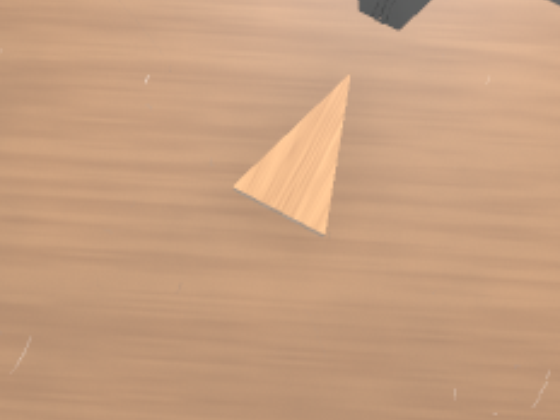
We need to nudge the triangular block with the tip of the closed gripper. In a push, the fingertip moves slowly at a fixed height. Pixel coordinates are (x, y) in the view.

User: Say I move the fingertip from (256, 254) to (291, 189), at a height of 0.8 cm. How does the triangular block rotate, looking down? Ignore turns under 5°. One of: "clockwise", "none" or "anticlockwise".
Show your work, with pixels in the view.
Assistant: In the view, it goes mostly up.
The center of mass is at (302, 166).
The push's line passes through the center of mass.
Pushing up, through the center of mass, slides it with almost no turn.
Answer: none
